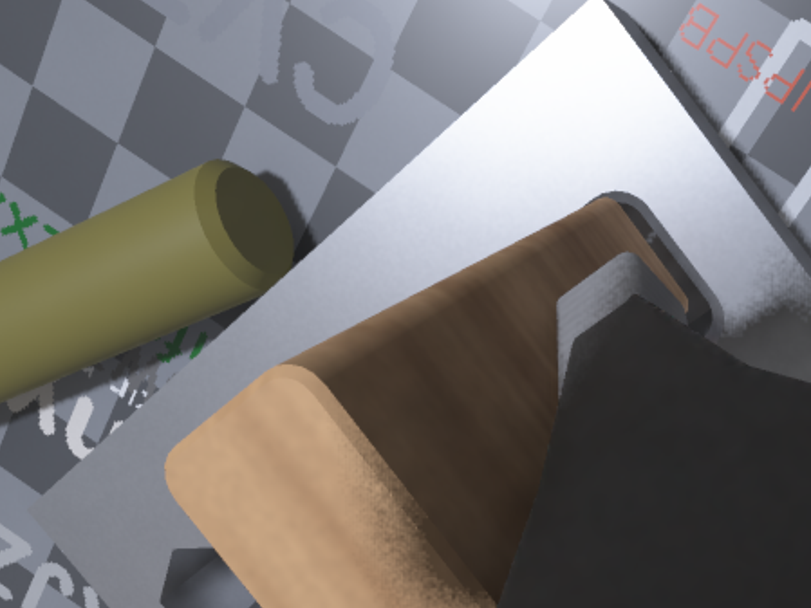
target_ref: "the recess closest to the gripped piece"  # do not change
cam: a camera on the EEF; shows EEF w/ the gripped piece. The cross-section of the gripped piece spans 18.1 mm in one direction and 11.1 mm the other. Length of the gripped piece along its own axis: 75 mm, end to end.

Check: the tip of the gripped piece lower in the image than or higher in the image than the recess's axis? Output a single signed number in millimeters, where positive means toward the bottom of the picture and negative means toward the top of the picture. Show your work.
Tip at [617, 275], recess at [628, 292]
Gap along the axis ≈ 1.2 mm
Pushed straight in, it lands at [619, 273]
Its miss has a component of 18.2 px toward the top of the picture
Scale that way ≈ 7.74 px/mm
Offset = 18.2 / 7.74 = 2.4 mm
Answer: -2.4

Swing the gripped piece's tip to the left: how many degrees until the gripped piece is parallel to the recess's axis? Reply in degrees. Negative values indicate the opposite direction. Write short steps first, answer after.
Tip at [617, 275]
50 mm back along its center line: [494, 398]
If it were straight, that would be at [502, 389]
The difference has a component of 8.8 px to the left
At about 13.0 px/mm, that's 8.8 / 13.0 = 0.7 mm
Its tail end leans asin(0.7 / 50) = 1° that way, so its tip points to the right
Answer: 1

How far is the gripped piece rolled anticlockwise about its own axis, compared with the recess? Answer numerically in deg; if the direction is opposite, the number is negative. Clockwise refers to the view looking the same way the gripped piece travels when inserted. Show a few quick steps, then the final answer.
Across its tip, its midline runs from [577, 220] to [657, 329]
Matched to the recess, that would run from [576, 221] to [658, 328]
So it's rolled about 1° clockwise
Answer: -1

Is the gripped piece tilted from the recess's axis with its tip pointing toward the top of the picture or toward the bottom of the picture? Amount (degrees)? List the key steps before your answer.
Tip at [617, 275]
50 mm back along its center line: [494, 398]
If it were straight, that would be at [502, 389]
The difference has a component of 9.9 px toward the bottom of the picture
At about 12.9 px/mm, that's 9.9 / 12.9 = 0.8 mm
Its tail end leans asin(0.8 / 50) = 1° that way, so its tip points toward the top of the picture
Answer: Up, 1°

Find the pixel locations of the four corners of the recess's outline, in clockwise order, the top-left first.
[536, 259], [621, 191], [723, 325], [635, 387]

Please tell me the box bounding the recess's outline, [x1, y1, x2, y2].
[536, 191, 723, 387]

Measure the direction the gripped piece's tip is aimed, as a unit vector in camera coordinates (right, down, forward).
[0.24, -0.27, 0.93]
